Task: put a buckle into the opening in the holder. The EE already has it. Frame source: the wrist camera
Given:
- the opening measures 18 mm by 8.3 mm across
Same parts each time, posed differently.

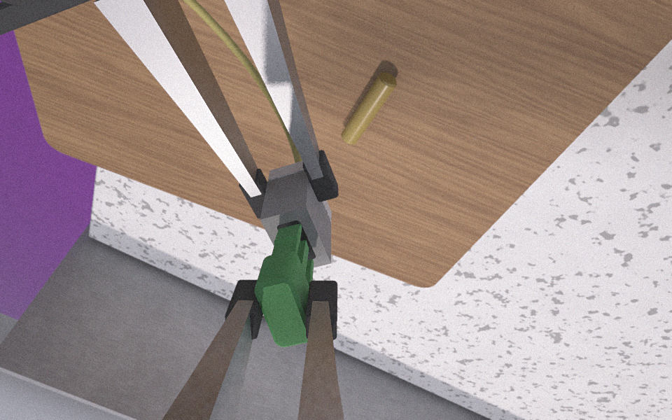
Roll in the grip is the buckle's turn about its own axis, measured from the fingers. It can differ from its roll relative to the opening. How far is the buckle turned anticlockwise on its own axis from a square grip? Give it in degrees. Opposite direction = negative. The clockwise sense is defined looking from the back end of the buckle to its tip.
16

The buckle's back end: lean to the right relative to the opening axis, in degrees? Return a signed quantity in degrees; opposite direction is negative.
-3

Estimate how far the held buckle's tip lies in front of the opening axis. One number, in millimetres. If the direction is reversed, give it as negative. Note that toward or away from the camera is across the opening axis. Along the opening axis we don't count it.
-0.1

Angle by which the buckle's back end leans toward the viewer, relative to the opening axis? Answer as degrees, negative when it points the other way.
12
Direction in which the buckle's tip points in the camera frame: [0.01, -0.40, 0.92]

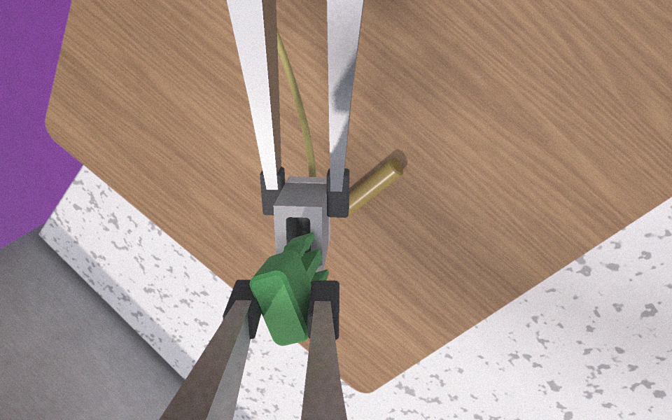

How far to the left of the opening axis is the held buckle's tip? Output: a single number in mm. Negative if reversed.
-5.5

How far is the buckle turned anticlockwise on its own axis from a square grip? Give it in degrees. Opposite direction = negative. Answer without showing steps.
21

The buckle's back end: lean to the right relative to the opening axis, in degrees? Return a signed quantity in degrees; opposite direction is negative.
-7

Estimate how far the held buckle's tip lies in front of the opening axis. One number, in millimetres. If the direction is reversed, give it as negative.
-3.1

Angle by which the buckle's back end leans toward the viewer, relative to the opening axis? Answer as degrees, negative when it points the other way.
4
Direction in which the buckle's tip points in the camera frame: [0.17, -0.28, 0.95]

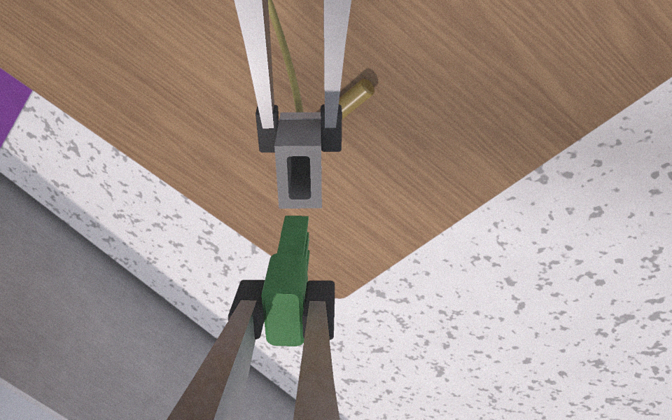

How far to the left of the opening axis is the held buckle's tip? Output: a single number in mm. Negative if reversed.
-0.8

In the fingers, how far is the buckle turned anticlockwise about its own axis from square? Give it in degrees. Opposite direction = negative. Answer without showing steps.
0

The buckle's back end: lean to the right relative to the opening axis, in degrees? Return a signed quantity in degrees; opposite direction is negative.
-3

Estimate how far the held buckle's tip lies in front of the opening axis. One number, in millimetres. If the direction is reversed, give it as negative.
-9.5
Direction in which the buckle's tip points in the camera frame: [0.03, -0.54, 0.84]

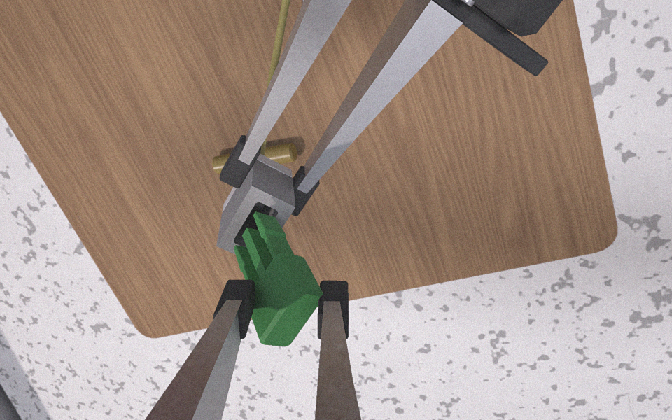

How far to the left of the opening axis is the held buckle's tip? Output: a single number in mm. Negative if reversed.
0.2

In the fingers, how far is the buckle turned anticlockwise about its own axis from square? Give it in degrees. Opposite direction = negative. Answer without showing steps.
-34

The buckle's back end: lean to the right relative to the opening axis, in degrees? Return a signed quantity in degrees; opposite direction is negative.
17

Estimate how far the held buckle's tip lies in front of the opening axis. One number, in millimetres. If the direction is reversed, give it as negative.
0.0

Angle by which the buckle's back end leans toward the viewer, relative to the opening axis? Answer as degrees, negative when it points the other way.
-7
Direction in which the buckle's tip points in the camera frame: [-0.38, -0.57, 0.73]

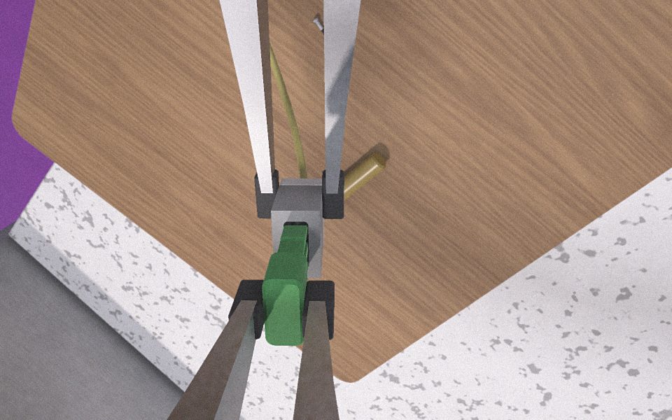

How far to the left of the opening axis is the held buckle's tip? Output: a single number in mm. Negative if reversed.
0.0

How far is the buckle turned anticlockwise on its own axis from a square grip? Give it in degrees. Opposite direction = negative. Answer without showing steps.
0

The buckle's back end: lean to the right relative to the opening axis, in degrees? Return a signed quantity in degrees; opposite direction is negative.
0

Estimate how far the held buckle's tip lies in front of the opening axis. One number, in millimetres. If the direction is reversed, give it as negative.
0.0

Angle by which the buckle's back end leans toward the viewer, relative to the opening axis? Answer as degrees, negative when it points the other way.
0
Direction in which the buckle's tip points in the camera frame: [0.01, -0.40, 0.92]
